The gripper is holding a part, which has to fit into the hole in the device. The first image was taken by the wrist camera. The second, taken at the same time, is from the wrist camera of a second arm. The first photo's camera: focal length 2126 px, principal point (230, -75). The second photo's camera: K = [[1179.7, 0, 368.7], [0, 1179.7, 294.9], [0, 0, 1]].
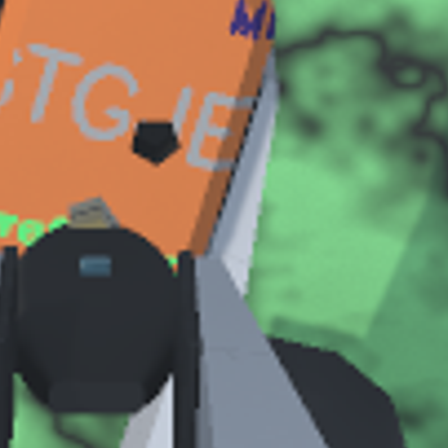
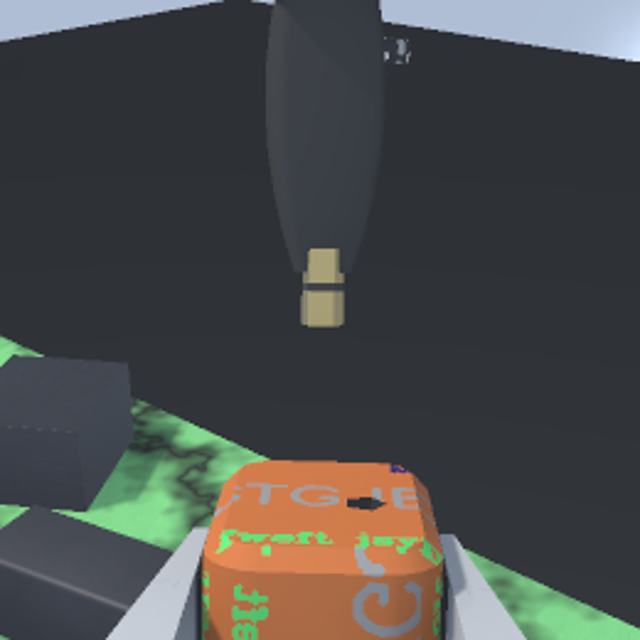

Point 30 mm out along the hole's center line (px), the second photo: (373, 274)
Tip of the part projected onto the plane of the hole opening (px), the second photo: (316, 506)
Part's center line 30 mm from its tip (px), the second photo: (326, 85)
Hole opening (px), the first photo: (155, 141)
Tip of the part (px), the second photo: (321, 325)
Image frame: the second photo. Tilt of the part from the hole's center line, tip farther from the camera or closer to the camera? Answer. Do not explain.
Closer
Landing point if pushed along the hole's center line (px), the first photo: (94, 141)
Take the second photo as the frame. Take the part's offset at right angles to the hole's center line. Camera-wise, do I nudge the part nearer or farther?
farther
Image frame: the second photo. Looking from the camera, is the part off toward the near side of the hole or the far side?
Near side
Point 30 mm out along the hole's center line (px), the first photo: (159, 245)
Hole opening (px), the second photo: (364, 503)
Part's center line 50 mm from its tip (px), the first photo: (96, 386)
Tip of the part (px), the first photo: (91, 221)
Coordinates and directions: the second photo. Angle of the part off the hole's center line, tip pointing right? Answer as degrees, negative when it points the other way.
1
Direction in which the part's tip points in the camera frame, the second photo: [-0.02, 1.00, 0.01]
